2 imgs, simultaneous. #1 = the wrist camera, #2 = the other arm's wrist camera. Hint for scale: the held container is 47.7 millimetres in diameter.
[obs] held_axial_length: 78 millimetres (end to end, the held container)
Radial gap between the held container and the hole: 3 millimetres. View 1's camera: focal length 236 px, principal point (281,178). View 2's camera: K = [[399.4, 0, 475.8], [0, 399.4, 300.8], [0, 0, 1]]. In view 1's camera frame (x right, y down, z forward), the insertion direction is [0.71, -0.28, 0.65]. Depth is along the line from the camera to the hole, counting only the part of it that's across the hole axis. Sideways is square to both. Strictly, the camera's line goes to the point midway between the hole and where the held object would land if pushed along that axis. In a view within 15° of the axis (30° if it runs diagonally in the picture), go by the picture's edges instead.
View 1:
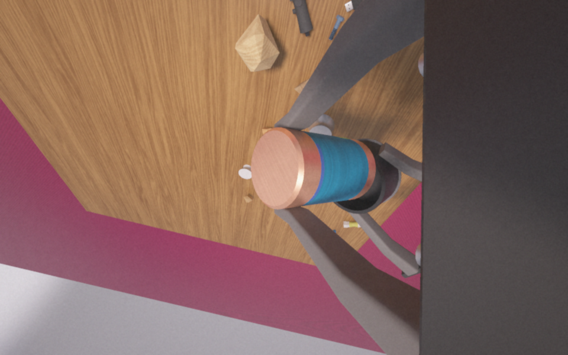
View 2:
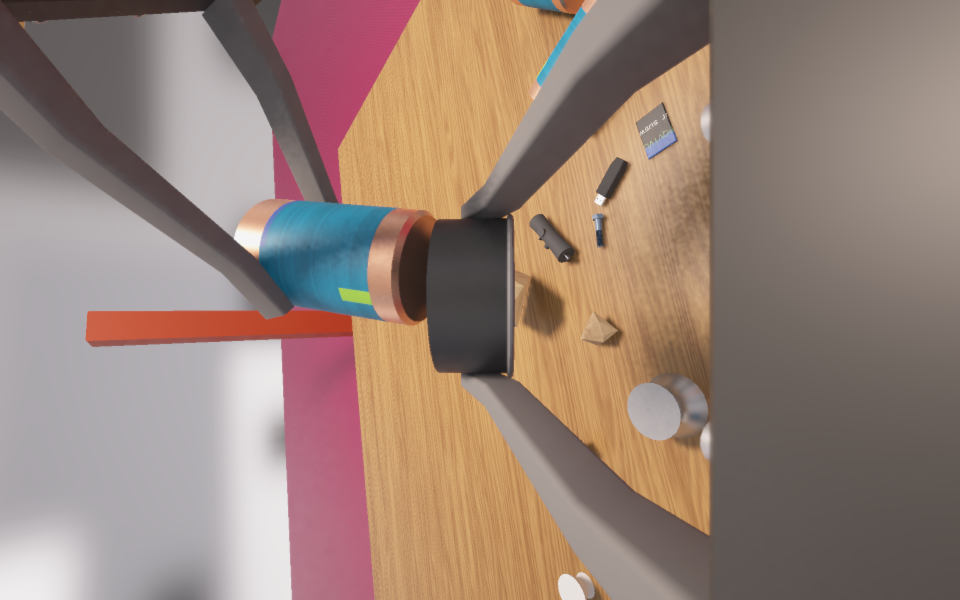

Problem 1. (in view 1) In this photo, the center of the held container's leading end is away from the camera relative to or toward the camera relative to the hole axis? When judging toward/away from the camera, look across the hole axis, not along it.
toward

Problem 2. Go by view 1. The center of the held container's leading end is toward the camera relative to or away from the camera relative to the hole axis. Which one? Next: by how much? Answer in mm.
toward, 9 mm
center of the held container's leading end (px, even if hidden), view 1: (348,169)
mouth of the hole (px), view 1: (350,180)
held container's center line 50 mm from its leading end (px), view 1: (305,168)
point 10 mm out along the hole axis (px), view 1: (343,184)
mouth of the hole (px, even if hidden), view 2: (441,296)
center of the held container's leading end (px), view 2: (425,269)
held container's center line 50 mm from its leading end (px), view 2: (324,256)
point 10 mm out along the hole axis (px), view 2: (416,296)
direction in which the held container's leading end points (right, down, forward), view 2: [0.95, 0.14, -0.30]
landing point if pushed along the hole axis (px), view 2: (443,269)
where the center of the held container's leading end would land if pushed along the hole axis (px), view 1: (353,167)

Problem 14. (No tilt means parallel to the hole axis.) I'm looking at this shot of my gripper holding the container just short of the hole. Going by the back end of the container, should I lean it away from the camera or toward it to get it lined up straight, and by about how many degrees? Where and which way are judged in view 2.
Toward the camera, 14°

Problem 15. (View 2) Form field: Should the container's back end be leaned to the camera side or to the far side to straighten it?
The back end should be leaned 14° to the camera side.
